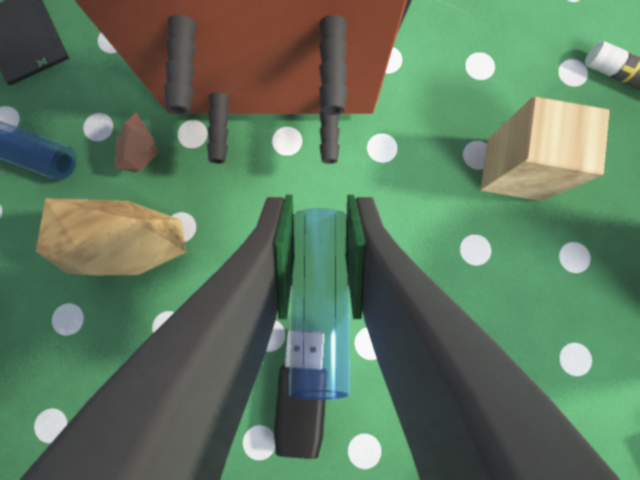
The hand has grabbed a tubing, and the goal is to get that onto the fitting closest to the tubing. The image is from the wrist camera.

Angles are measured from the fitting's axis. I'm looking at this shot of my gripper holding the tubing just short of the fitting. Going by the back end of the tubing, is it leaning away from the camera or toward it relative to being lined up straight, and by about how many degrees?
Toward the camera, 4°
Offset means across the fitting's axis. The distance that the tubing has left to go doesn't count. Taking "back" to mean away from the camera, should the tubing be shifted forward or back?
forward
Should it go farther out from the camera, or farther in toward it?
Farther in toward the camera, 2.2 mm.
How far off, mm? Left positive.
3.0 mm
